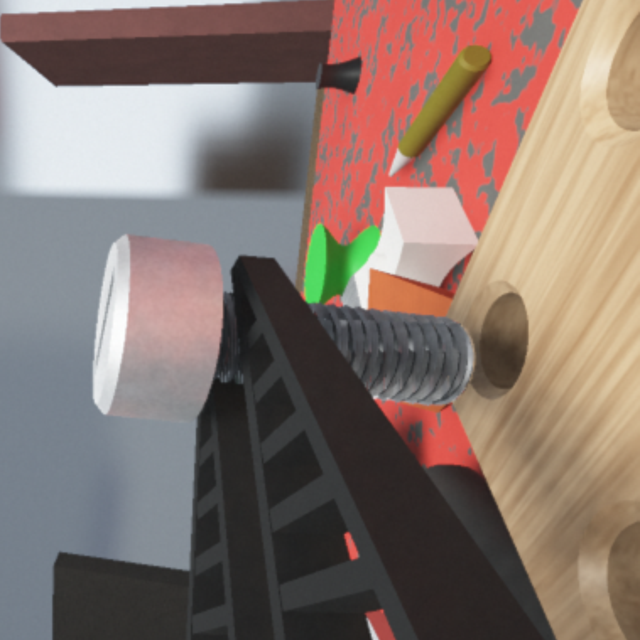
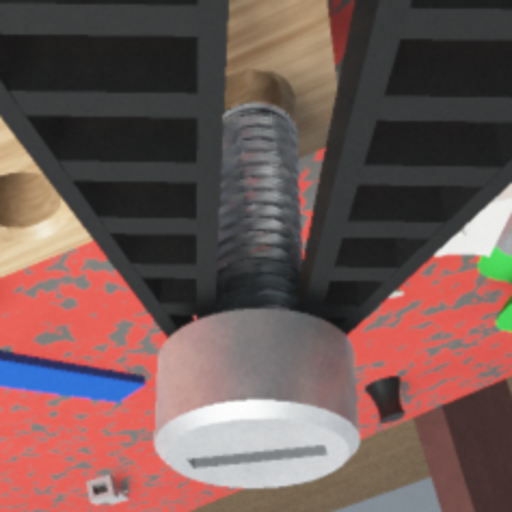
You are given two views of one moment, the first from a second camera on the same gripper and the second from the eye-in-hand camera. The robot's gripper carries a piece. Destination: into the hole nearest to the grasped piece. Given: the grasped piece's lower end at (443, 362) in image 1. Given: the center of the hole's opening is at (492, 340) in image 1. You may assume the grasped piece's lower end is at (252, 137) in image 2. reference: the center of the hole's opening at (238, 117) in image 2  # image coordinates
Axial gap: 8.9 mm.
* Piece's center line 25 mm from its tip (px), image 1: (306, 346)
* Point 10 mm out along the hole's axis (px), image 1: (430, 336)
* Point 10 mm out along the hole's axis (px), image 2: (251, 164)
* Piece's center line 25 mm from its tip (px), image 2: (254, 257)
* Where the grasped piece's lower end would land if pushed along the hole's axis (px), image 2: (241, 94)
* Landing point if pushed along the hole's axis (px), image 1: (499, 365)
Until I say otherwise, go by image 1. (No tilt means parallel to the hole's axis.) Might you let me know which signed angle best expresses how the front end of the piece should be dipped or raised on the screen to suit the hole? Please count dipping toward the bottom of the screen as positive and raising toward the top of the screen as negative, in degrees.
-3°
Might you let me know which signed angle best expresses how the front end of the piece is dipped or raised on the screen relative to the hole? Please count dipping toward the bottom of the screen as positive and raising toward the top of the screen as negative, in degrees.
+3°
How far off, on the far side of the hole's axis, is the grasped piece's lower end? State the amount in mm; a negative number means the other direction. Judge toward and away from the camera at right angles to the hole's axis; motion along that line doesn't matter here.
-2.9
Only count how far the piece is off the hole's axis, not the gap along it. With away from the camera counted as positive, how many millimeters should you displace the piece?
2.9 mm
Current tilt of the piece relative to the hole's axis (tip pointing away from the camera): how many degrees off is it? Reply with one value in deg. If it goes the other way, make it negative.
15
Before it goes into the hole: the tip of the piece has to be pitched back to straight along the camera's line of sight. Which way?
Toward the lens
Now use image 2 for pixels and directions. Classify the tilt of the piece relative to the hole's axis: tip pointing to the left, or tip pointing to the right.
Right
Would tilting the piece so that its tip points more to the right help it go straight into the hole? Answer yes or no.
no
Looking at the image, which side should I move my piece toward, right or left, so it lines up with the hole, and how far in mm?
Left, 1.5 mm
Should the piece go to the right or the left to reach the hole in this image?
The left
